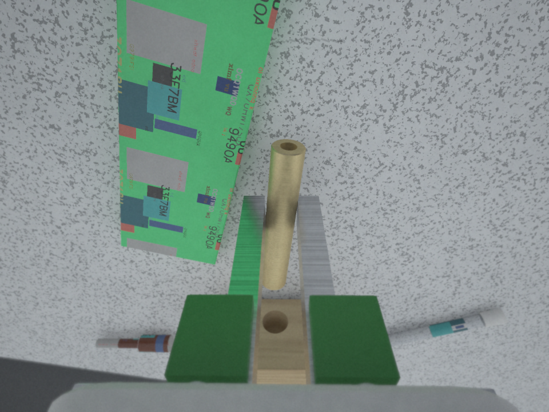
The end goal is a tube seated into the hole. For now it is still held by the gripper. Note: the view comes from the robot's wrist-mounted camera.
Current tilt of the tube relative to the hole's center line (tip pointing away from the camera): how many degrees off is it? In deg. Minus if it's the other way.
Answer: 0
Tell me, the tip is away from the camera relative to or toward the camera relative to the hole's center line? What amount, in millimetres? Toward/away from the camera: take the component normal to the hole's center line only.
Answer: Toward, 0.9 mm
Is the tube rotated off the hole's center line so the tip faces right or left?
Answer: Left
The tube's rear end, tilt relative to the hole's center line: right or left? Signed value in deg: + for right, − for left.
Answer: 5
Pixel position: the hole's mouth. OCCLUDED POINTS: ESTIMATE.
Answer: (275, 321)
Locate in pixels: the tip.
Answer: (273, 279)
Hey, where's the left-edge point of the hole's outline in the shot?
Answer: (262, 321)
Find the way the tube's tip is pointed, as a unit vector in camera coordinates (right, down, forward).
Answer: [-0.08, 0.79, 0.61]
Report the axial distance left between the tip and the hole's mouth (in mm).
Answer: 40.8 mm
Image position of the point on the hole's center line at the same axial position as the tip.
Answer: (274, 278)
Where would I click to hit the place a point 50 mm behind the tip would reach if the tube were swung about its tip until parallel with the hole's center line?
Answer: (271, 206)
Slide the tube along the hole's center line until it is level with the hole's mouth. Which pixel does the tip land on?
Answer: (274, 322)
